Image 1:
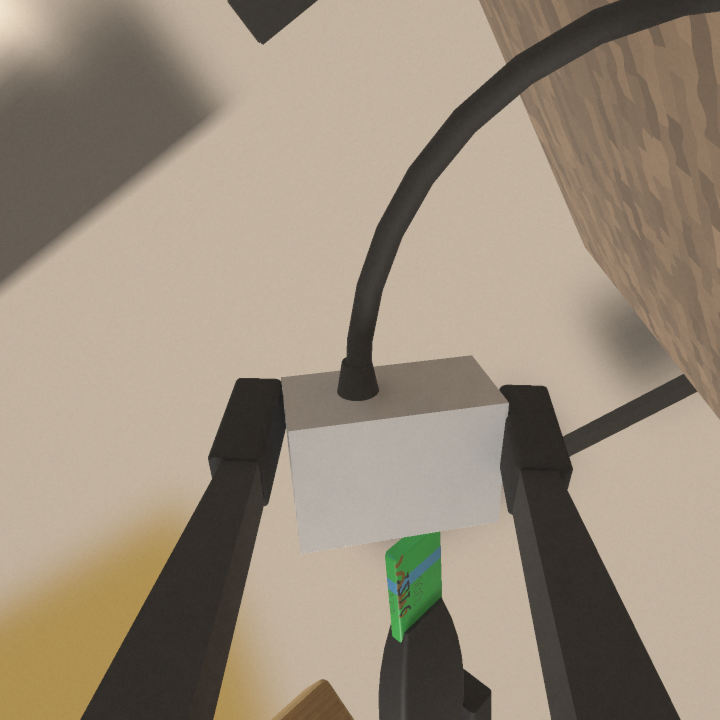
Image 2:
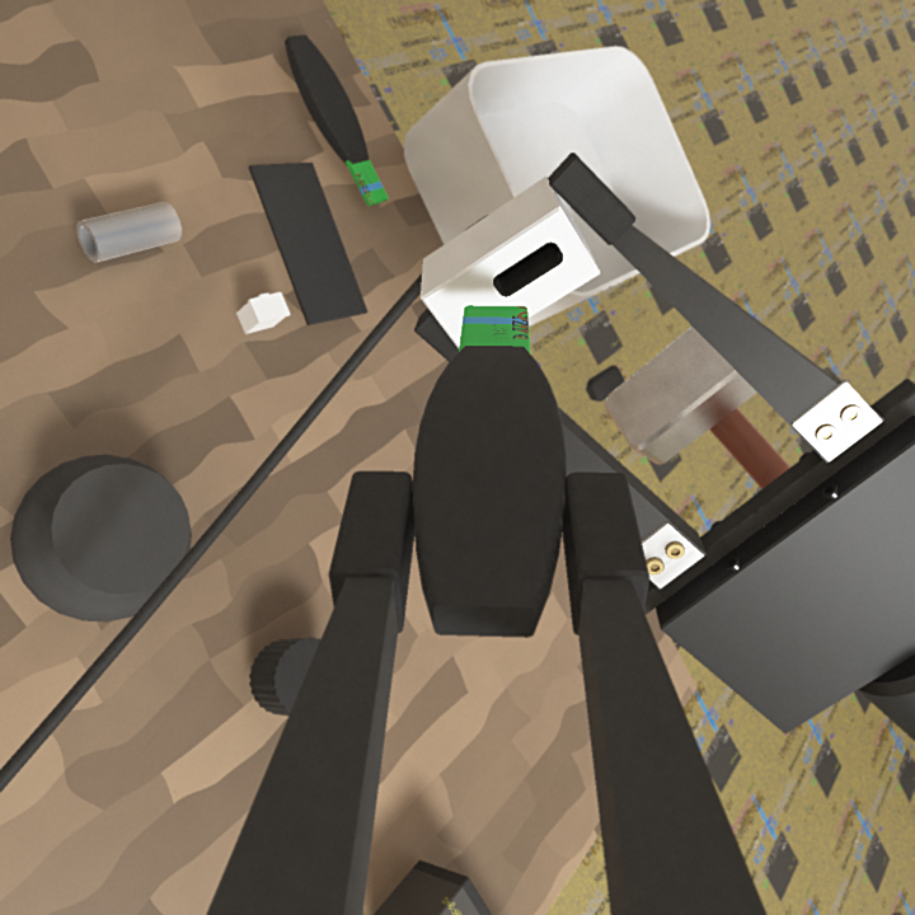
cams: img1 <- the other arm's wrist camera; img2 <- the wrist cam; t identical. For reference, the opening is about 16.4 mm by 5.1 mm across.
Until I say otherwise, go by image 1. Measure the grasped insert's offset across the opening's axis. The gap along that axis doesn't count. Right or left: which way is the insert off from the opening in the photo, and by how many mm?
Right, 10.4 mm
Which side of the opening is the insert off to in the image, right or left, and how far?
Right, 10.4 mm
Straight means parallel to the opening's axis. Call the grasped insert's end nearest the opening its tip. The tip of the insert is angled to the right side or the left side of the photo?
It is angled to the left side.
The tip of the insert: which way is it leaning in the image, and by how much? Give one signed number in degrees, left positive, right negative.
3°
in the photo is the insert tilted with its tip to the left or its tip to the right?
left
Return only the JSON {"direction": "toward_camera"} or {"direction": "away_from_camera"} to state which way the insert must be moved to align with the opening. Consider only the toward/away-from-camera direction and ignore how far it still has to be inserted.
{"direction": "toward_camera"}
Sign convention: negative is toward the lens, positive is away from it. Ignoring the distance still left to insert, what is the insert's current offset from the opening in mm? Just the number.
1.0
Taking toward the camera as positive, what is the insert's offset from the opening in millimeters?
-1.0 mm
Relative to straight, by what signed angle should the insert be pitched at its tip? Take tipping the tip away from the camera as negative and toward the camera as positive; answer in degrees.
-3°
